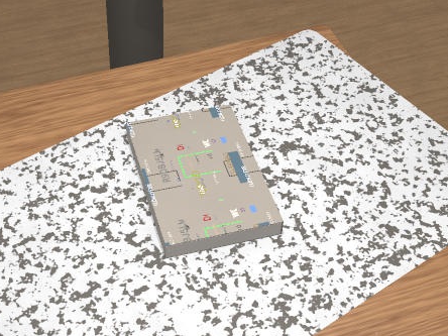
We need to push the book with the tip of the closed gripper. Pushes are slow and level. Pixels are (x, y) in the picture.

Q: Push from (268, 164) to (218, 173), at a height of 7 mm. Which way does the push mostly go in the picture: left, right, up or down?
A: left

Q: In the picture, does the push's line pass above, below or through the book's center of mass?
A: Through it

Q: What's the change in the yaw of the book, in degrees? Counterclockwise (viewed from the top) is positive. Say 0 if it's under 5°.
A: 0
